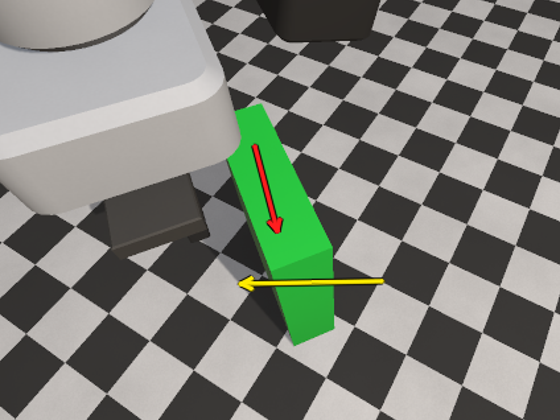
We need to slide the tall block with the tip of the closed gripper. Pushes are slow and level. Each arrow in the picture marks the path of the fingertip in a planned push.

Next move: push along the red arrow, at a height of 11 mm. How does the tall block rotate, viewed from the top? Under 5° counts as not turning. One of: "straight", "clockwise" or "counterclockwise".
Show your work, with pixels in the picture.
The push goes from (254, 146) to (277, 231).
In the picture, it goes mostly down.
The center of mass is at (279, 233). Projected to the push's height, it's at (286, 264).
The push's line passes through the center of mass.
Pushing down, through the center of mass, slides it with almost no turn.
Answer: straight
